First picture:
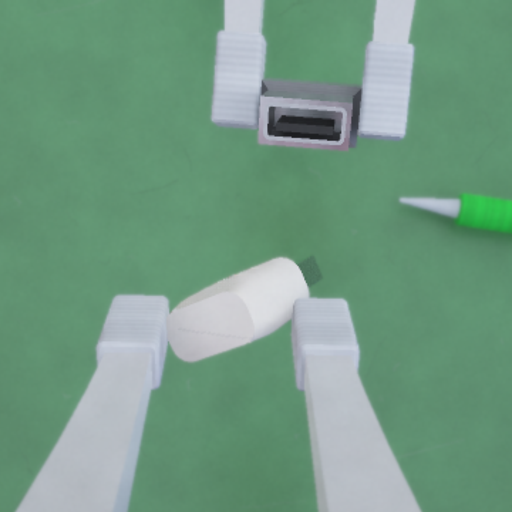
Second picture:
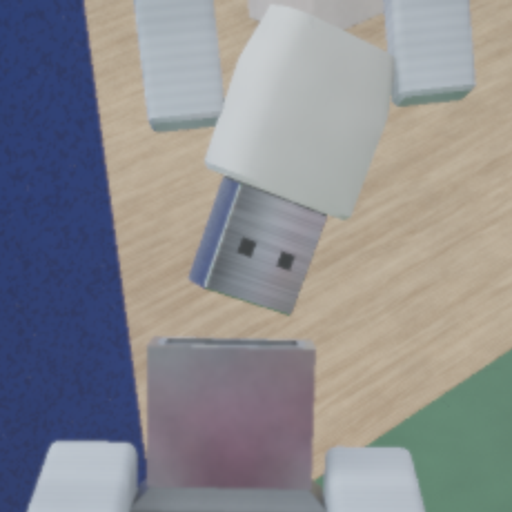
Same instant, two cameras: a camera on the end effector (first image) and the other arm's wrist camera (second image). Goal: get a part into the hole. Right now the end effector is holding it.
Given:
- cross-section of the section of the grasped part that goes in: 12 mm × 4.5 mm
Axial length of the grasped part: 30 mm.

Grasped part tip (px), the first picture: (289, 277)
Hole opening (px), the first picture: (304, 123)
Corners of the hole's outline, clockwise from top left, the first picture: (268, 106), (343, 111), (340, 141), (267, 135)
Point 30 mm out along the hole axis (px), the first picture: (291, 150)
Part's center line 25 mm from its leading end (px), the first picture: (223, 318)
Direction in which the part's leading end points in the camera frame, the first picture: [0.41, -0.31, 0.86]
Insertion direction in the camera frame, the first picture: [0.09, -0.37, 0.92]
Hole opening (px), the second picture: (232, 342)
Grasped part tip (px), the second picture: (239, 298)
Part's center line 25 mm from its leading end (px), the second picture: (318, 77)
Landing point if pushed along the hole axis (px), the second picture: (239, 317)
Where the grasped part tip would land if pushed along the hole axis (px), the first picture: (290, 273)

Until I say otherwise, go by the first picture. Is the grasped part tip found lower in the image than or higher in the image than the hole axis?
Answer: Lower

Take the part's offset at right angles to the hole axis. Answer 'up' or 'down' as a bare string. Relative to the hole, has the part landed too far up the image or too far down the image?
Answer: down

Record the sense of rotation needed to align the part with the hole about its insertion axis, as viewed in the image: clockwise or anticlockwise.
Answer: clockwise

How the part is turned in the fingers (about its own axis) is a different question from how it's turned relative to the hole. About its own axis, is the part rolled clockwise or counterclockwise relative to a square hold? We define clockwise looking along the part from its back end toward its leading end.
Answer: Counterclockwise

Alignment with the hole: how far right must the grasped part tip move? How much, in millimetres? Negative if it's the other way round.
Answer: +2.1

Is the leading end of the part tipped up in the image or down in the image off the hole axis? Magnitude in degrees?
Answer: Down, 2°

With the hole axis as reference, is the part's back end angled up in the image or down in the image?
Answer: Up

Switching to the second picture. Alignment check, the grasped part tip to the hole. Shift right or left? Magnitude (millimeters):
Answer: Left, 0.7 mm

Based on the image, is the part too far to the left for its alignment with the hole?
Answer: No

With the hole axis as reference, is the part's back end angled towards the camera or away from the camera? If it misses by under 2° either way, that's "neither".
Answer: neither
